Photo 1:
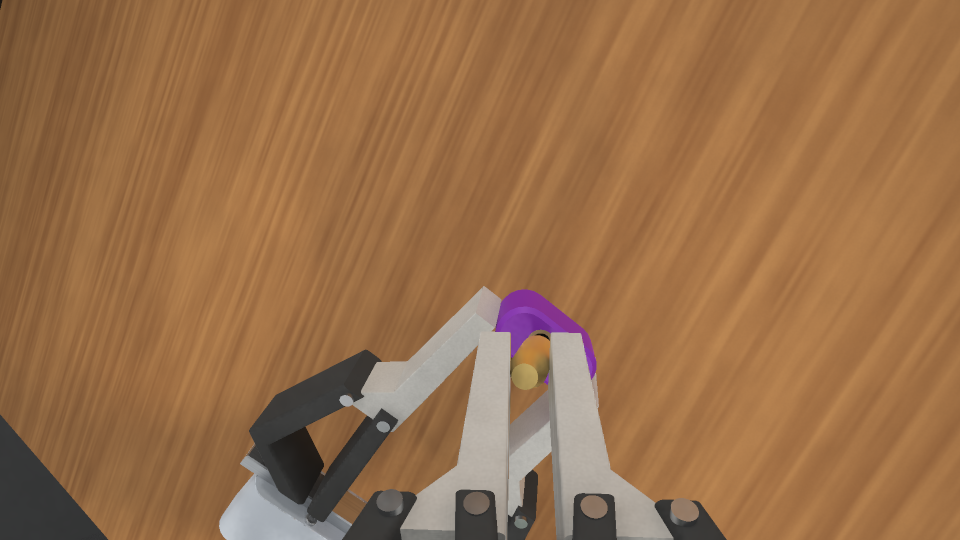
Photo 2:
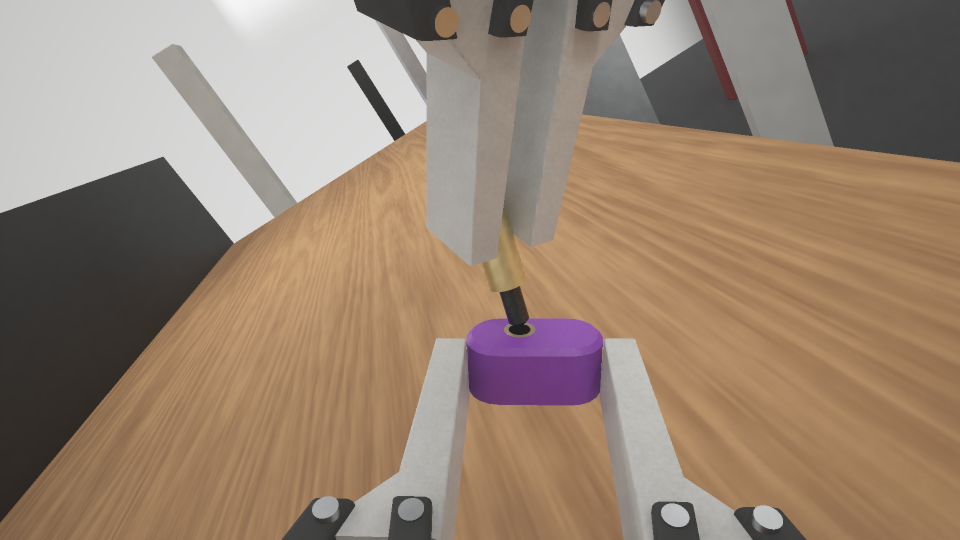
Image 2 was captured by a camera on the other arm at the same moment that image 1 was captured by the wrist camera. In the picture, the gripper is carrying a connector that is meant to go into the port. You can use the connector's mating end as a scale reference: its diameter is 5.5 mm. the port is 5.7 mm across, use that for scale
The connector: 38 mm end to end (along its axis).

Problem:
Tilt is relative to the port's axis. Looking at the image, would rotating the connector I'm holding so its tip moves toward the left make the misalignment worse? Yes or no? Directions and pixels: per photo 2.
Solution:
No
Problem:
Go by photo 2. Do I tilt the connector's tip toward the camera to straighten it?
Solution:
No.
